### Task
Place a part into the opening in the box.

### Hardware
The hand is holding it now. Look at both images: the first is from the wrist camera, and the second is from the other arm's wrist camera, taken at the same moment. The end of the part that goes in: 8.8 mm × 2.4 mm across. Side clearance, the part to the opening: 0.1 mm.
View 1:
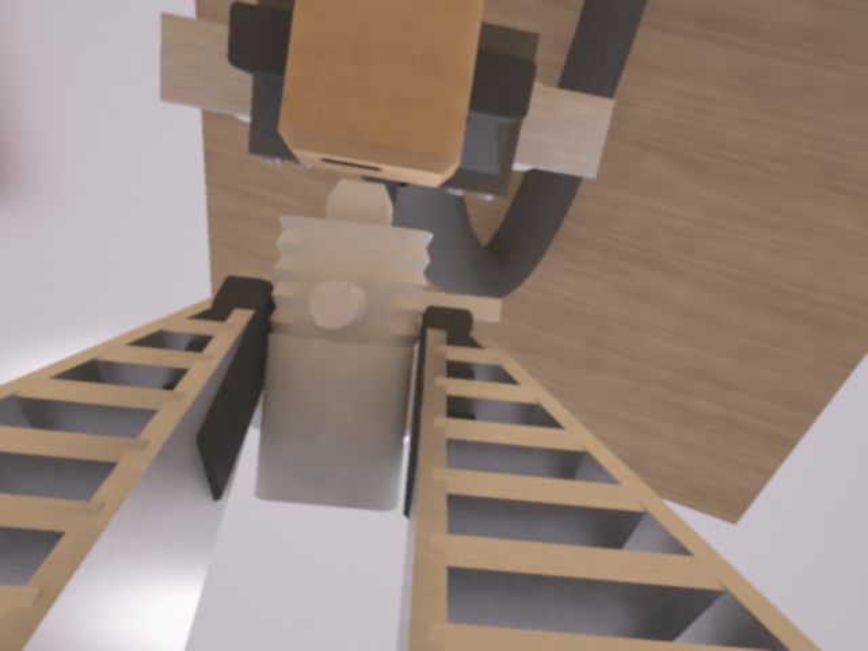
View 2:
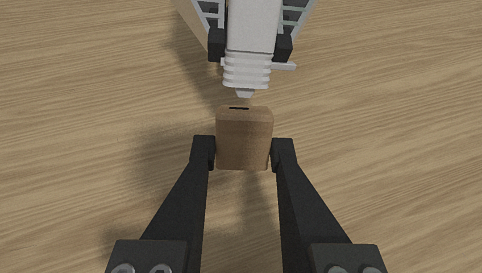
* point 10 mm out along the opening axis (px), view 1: (341, 234)
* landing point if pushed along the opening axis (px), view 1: (365, 158)
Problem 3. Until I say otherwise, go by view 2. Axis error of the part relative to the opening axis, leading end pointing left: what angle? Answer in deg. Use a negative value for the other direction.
2
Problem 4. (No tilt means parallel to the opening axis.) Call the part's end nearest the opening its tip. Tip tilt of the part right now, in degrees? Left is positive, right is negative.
+2°
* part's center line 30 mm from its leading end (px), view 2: (251, 23)
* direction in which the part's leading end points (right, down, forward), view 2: [-0.09, 0.86, 0.50]
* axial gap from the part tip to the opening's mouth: 0.33 cm
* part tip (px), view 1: (362, 182)
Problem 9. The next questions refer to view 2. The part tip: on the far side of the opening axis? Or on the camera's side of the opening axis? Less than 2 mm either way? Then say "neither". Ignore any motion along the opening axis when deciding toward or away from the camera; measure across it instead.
far side
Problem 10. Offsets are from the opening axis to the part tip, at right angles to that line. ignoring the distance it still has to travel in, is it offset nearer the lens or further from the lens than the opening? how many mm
further from the lens, 5.4 mm
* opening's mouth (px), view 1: (351, 164)
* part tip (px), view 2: (244, 97)
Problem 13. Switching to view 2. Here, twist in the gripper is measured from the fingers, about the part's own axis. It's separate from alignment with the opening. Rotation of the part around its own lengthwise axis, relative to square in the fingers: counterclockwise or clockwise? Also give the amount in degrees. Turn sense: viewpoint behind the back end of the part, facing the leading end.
0°
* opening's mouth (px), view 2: (239, 108)
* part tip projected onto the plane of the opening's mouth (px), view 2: (243, 103)
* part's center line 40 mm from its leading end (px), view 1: (333, 474)
